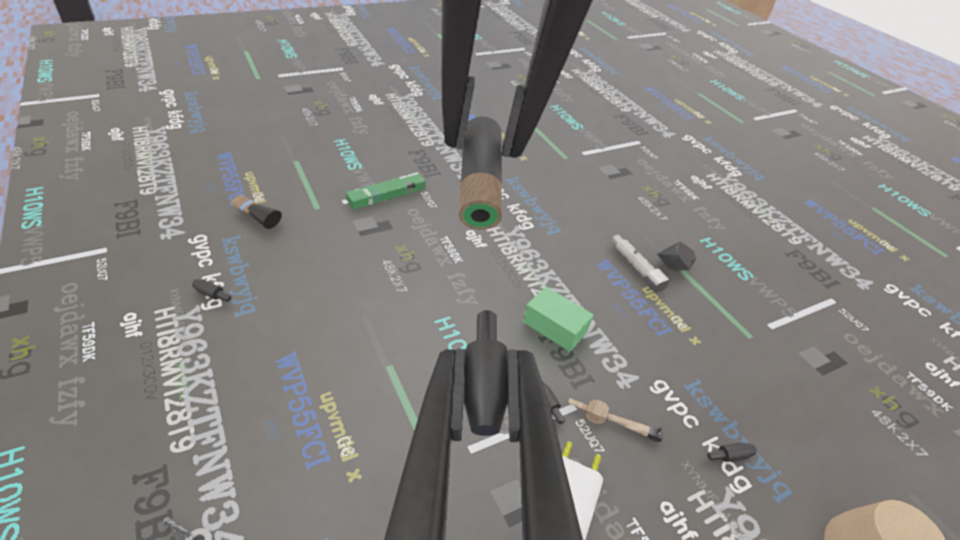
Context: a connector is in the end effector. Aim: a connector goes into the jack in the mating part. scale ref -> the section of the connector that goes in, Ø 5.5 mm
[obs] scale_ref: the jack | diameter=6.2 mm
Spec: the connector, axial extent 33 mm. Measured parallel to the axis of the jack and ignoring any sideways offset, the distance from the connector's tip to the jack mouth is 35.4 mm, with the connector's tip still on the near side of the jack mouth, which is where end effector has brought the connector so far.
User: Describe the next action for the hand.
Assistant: Move the connector 2 mm left and 1 mm to the near side. Then slide it straight in.
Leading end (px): x=486, y=313
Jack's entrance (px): x=480, y=215
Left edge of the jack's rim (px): x=470, y=215
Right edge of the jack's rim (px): x=490, y=215
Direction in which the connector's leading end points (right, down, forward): [0.02, -0.80, 0.60]
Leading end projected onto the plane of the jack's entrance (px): x=488, y=217
